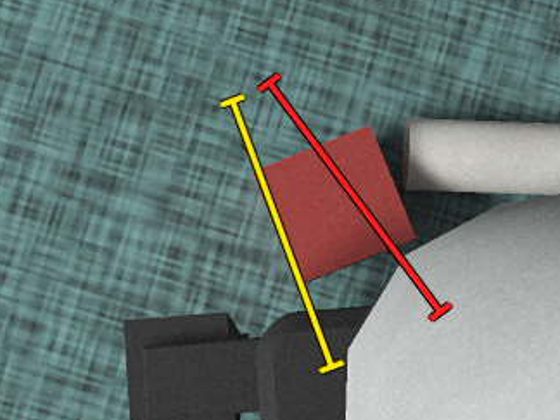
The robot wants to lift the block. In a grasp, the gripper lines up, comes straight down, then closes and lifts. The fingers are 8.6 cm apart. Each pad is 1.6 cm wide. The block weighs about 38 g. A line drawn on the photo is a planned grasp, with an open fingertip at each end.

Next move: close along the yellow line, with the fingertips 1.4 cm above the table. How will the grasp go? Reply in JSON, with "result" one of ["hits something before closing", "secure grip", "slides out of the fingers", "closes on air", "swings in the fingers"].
{"result": "secure grip"}
